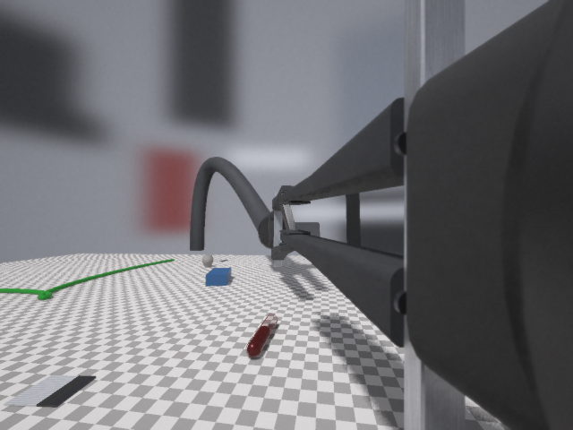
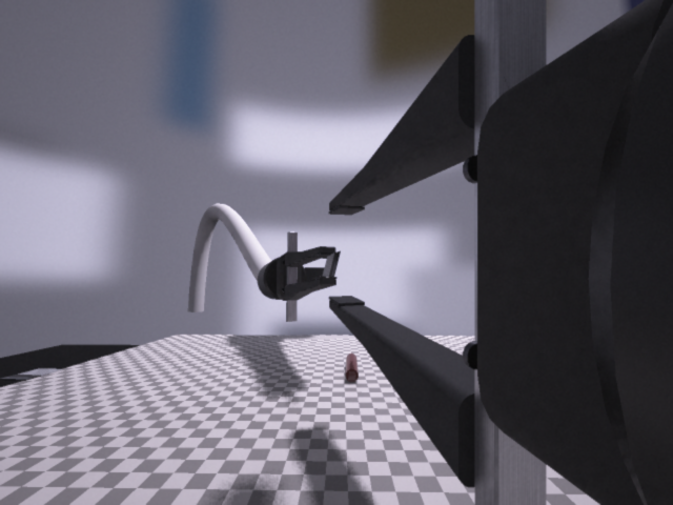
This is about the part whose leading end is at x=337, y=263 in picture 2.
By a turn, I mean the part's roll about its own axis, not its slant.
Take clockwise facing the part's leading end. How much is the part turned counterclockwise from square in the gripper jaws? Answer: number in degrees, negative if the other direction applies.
-16

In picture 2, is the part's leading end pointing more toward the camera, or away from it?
toward
